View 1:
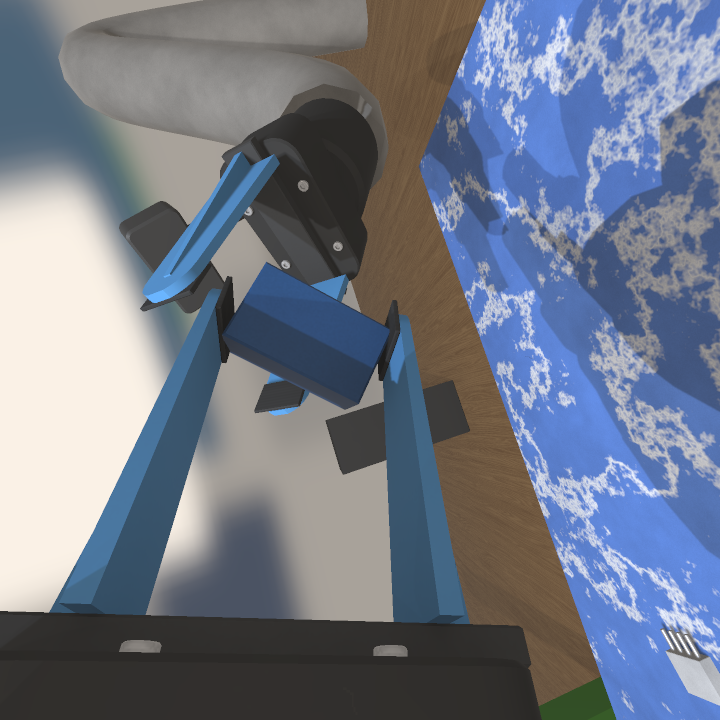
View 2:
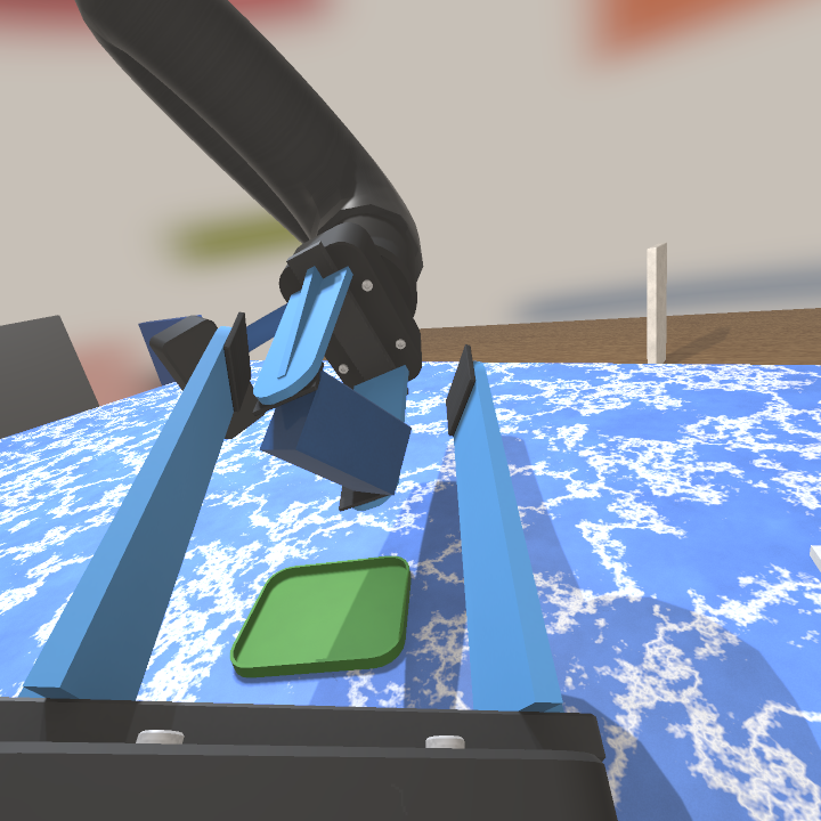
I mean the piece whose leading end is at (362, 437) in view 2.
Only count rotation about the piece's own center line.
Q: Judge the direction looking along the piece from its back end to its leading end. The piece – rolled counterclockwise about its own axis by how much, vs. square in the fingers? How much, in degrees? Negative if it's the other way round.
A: -20.0
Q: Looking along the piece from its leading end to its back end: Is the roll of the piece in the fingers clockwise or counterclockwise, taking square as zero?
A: counterclockwise
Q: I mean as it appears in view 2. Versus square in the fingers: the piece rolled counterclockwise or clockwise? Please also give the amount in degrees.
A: 20.0 degrees counterclockwise
